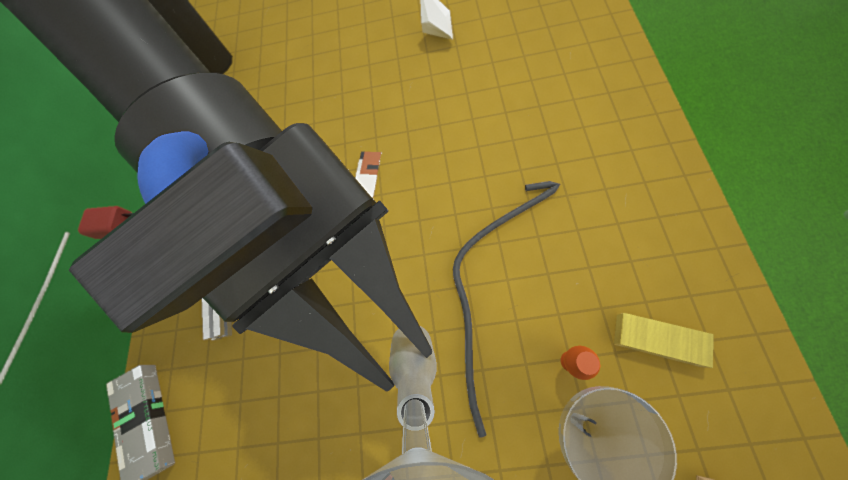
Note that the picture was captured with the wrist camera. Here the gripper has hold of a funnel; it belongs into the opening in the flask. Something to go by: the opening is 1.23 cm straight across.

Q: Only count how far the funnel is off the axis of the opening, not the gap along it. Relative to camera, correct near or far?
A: Far

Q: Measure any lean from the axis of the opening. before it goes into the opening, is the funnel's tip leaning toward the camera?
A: yes

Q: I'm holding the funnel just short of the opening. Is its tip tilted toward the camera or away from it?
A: Toward the camera.

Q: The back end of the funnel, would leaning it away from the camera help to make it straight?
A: No
